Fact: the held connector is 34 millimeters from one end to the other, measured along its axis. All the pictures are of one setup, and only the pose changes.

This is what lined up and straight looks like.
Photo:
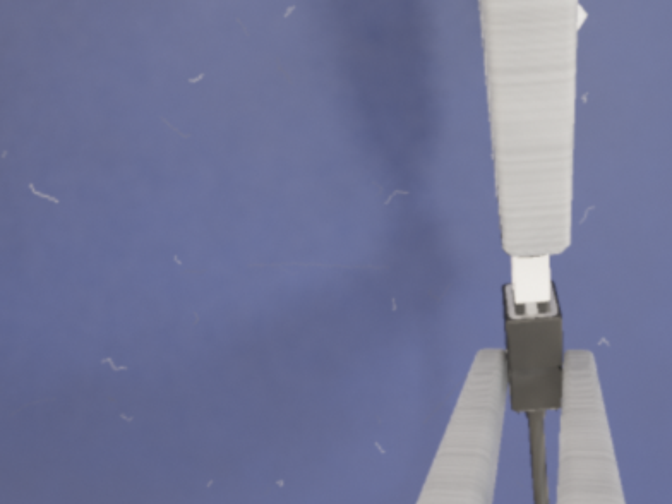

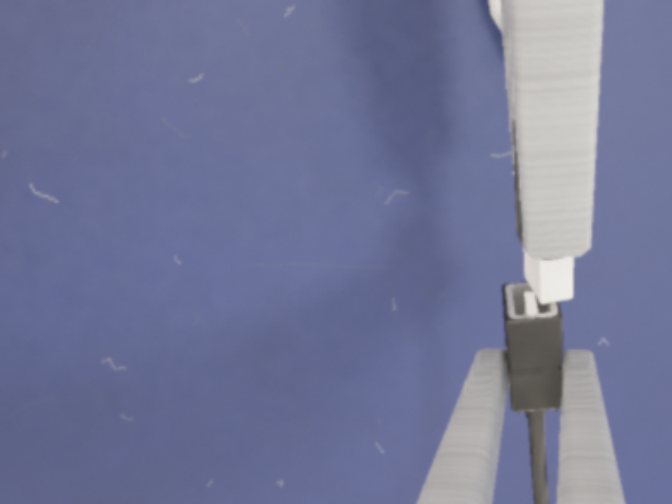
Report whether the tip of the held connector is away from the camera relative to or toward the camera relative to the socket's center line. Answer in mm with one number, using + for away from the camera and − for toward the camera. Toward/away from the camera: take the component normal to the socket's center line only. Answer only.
+2.8

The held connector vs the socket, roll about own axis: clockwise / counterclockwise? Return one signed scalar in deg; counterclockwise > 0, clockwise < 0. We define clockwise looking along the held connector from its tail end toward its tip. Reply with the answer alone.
+12

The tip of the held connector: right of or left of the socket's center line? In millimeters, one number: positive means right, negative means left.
+3.7

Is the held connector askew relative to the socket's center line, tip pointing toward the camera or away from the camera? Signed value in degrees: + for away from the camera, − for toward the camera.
+3

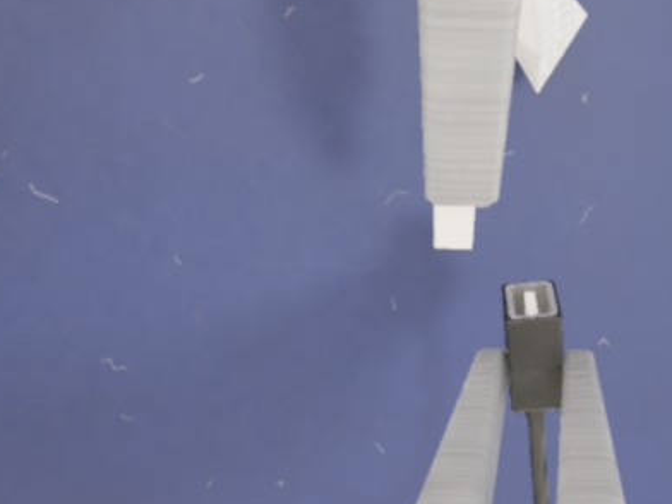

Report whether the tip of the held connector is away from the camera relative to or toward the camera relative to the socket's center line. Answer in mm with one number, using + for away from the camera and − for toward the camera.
-4.5

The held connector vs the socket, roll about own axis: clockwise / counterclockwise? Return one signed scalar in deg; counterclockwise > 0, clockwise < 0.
0

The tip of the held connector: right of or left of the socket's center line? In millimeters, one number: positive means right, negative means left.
-14.2

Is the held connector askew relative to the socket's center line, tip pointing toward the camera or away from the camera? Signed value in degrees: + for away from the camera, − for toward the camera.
+8

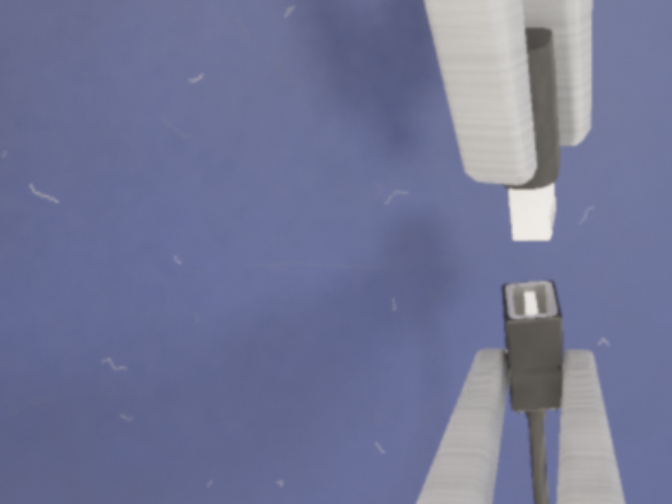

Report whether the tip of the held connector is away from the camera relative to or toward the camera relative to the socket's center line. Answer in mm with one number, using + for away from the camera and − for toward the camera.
-1.7

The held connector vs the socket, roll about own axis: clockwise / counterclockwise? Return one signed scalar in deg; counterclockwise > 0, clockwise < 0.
-11

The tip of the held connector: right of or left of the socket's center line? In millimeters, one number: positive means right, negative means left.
+1.3

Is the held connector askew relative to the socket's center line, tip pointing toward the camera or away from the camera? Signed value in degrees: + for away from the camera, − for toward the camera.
+1

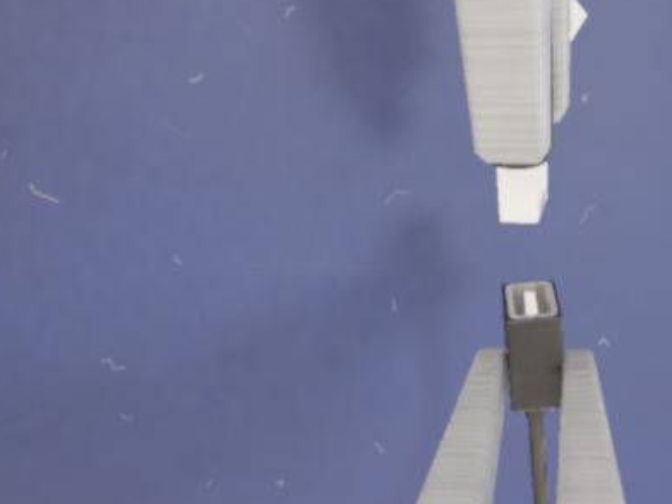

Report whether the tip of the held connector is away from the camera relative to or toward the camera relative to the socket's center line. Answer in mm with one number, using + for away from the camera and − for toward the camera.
-3.8

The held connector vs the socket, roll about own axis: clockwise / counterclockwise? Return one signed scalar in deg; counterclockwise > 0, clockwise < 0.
-15

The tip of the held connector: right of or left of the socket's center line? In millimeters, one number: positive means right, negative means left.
-0.5

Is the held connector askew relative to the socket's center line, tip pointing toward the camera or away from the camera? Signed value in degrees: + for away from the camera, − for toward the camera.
0

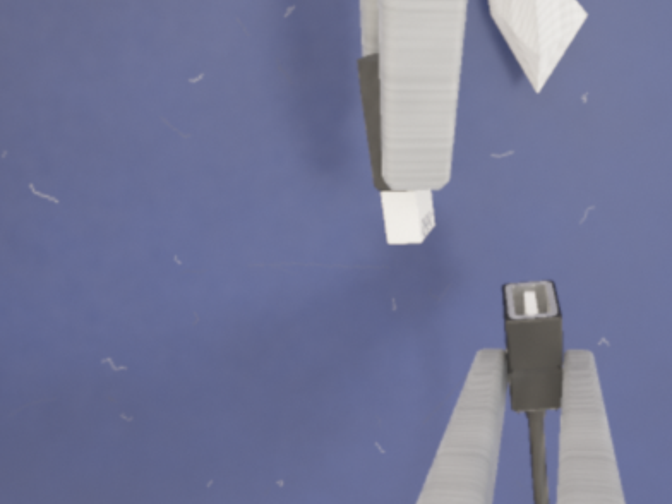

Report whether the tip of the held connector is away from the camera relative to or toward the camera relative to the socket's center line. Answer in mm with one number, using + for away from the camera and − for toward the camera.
+8.5

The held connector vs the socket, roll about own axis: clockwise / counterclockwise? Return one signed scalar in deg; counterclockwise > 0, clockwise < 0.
-12

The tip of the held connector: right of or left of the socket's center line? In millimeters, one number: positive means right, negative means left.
-22.8

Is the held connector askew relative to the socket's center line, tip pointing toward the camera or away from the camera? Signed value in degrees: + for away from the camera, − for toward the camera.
-8

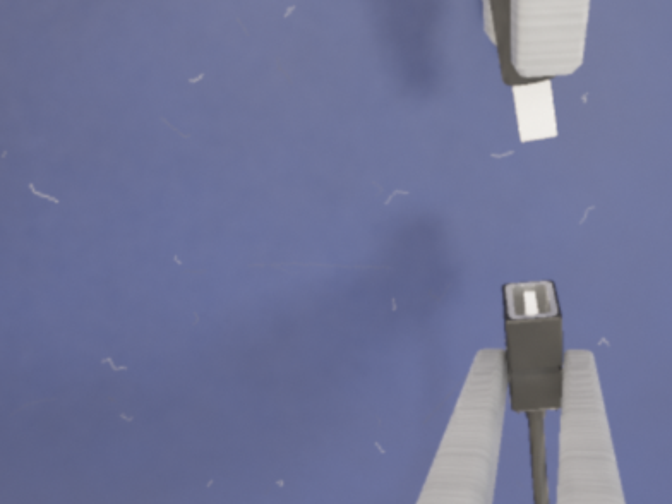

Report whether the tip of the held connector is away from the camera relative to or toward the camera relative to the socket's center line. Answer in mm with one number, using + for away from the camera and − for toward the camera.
+14.0

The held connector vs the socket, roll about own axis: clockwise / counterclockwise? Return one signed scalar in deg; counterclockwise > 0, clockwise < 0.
-3

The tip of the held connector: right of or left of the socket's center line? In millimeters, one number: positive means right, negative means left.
+2.6

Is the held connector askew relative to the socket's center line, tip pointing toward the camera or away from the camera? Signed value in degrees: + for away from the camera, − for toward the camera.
-1

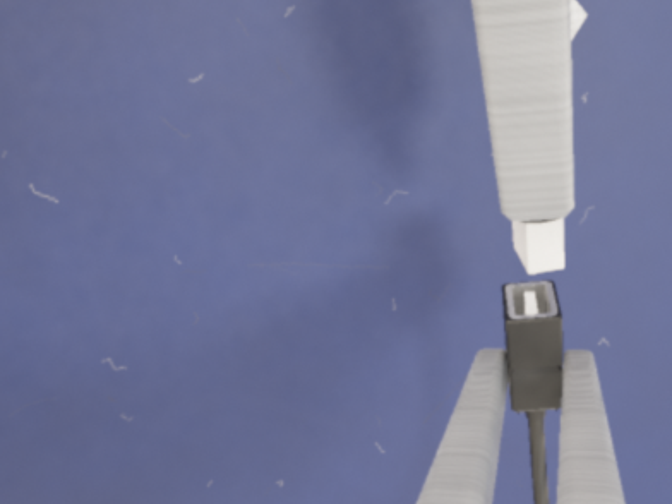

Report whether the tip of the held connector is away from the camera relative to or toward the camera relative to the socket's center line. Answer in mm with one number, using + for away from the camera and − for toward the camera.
-6.5

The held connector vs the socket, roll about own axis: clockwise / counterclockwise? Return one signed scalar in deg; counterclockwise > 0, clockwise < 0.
+10

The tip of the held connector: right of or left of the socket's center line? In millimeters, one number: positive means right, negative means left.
+1.8

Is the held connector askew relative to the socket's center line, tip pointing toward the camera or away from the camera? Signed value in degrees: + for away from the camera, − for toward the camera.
+2
